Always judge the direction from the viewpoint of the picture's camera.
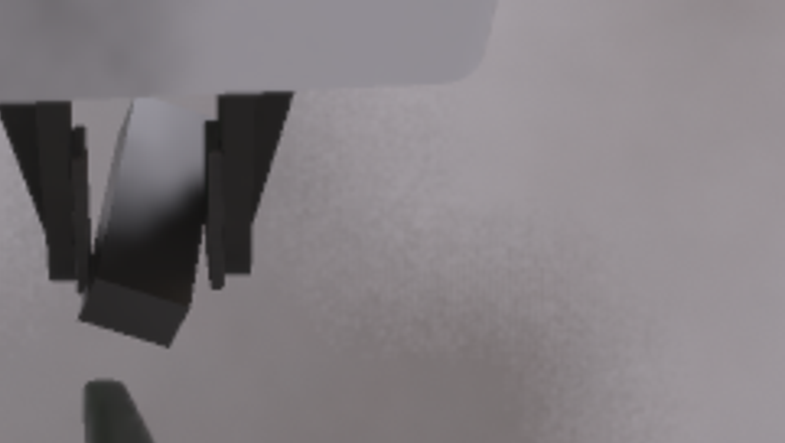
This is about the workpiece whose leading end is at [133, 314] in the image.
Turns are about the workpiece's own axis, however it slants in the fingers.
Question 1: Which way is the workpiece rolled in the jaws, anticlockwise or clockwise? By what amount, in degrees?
Clockwise, 18°
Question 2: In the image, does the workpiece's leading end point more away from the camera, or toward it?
Toward
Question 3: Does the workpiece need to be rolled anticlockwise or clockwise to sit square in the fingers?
Anticlockwise
